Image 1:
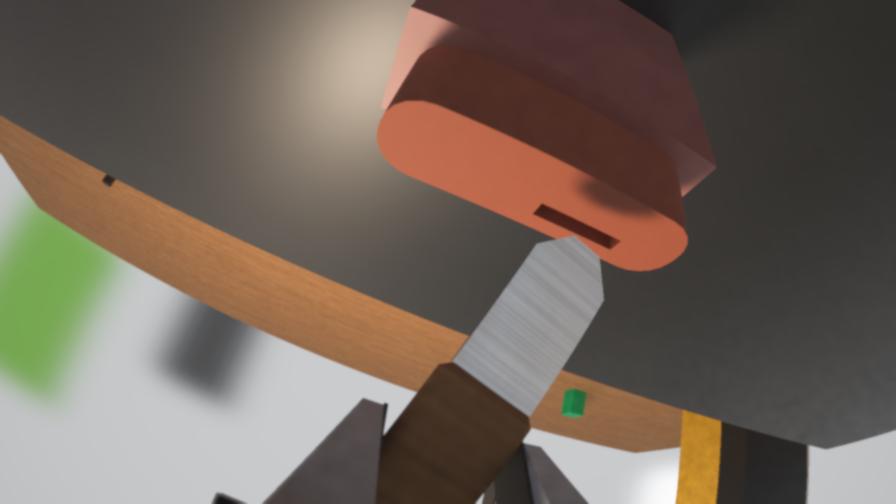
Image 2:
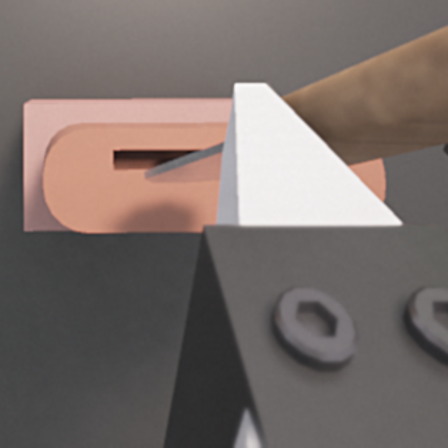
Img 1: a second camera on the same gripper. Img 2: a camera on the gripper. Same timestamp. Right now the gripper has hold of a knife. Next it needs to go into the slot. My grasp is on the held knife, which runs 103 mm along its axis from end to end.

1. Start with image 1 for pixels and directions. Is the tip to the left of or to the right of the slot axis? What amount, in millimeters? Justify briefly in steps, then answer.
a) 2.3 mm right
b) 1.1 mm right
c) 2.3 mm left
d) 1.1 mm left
Tip at x=586, y=246, slot at x=578, y=227
Gap along the axis ≈ 8.2 mm
Pushed straight in, it lands at x=587, y=220
Its miss has a component of 9.1 px right
Scale that way ≈ 3.93 px/mm
Offset = 9.1 / 3.93 = 2.3 mm
Answer: a
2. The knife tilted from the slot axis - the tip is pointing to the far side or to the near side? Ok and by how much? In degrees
Near side, 6°
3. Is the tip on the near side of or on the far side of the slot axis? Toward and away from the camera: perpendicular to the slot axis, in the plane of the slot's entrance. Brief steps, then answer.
Image 1: tip at x=586, y=246, slot at x=578, y=227
Image 2: tip at x=169, y=181, slot at x=162, y=159
Let g be the gap along the axis, d the offset away from image 1's camera, and s the offset to the right in image 1
s ≈ 2.3 mm
In image 1 it looks 4.3 mm out along the axis: 0.78 g + 0.63 d - 0.01 s = 4.3
In image 2 it looks 3.5 mm out along the axis: 0.23 g - 0.85 d - 0.48 s = 3.5
Solving: g = 8.1 mm, d = -3.2 mm
Answer: Near side
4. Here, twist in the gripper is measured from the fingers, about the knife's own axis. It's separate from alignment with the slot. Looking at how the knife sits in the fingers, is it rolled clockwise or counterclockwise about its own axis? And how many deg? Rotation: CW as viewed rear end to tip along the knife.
Counterclockwise, 3°
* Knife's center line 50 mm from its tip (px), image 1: x=461, y=429
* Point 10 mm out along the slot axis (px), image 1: x=575, y=260
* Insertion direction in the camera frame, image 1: [0.24, -0.81, 0.53]
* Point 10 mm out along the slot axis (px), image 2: x=171, y=164
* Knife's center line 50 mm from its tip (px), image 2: x=333, y=129
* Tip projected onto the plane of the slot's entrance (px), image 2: x=161, y=176
